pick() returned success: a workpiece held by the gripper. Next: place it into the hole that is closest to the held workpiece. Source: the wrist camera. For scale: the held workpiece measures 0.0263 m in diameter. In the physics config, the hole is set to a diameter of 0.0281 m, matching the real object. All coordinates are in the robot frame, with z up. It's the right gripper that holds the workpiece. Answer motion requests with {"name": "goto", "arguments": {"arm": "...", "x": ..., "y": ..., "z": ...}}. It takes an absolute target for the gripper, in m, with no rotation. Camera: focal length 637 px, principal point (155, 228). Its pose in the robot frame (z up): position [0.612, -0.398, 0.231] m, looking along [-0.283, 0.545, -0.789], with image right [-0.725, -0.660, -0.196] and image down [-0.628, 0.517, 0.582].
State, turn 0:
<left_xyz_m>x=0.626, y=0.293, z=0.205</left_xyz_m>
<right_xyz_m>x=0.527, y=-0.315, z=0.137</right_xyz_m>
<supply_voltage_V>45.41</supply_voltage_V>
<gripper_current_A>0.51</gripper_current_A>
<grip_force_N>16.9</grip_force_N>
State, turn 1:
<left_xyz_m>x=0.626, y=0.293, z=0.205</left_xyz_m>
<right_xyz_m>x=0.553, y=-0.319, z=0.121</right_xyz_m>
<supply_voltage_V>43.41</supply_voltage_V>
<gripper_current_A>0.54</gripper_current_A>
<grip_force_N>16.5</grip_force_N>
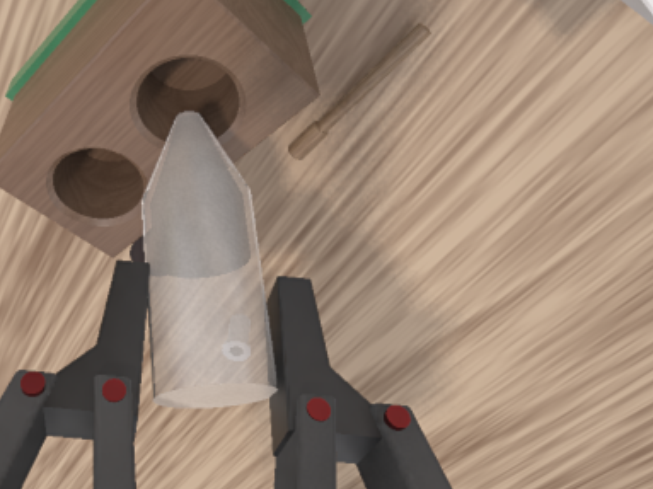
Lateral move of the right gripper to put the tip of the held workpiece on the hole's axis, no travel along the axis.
{"name": "goto", "arguments": {"arm": "right", "x": 0.551, "y": -0.317, "z": 0.121}}
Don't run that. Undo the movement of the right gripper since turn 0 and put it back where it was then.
{"name": "goto", "arguments": {"arm": "right", "x": 0.527, "y": -0.315, "z": 0.137}}
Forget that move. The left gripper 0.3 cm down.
{"name": "goto", "arguments": {"arm": "left", "x": 0.626, "y": 0.293, "z": 0.202}}
